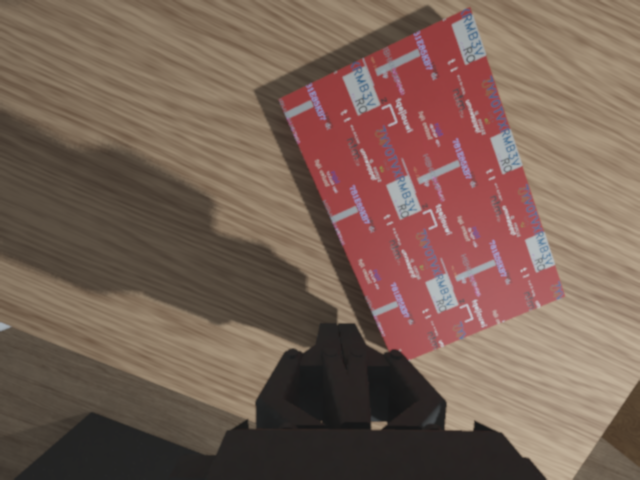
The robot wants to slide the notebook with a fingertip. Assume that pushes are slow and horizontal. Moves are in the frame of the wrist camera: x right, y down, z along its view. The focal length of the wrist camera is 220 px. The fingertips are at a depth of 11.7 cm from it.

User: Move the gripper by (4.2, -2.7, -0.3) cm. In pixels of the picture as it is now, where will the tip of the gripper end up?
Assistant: (418, 294)

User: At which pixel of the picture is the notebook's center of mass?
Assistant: (423, 203)

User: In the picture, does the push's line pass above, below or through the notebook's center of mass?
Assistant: Below it

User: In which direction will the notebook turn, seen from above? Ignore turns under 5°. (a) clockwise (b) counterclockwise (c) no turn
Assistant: b
